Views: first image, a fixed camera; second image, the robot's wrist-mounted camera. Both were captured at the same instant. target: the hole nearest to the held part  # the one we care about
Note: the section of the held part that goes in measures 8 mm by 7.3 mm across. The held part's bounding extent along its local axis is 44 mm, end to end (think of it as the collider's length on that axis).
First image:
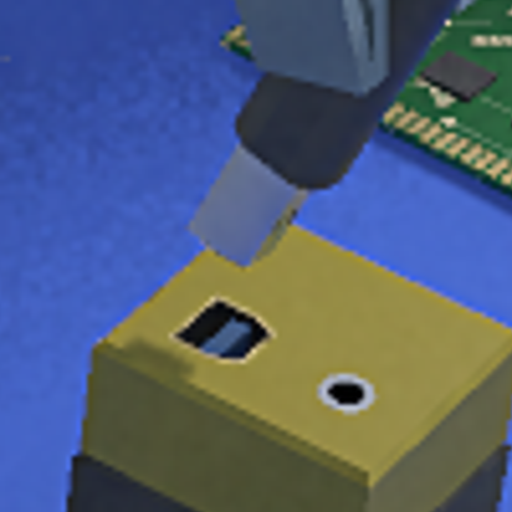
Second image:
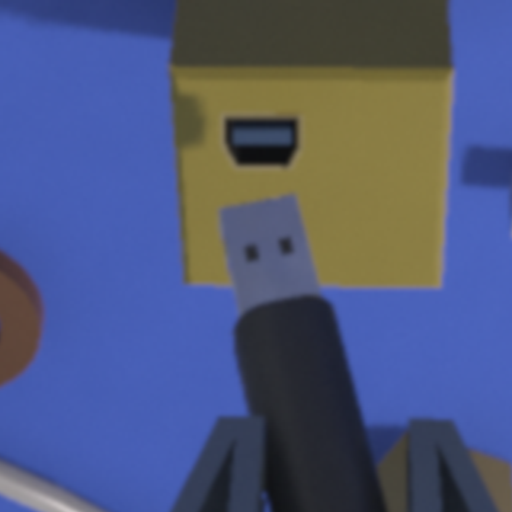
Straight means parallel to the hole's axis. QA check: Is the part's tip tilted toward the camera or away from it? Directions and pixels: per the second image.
The tip is tilted 15° toward the camera.
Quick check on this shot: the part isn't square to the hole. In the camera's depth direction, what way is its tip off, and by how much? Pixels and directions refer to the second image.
Toward the camera, 15°
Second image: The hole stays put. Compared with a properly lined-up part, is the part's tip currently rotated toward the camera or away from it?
The tip is rotated 15° toward the camera.
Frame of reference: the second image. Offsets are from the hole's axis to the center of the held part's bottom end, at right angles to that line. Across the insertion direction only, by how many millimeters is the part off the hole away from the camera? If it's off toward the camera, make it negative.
-0.8 mm
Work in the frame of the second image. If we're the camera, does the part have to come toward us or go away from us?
away from us
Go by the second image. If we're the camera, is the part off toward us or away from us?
toward us
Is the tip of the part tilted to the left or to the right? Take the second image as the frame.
The tip is tilted to the left.
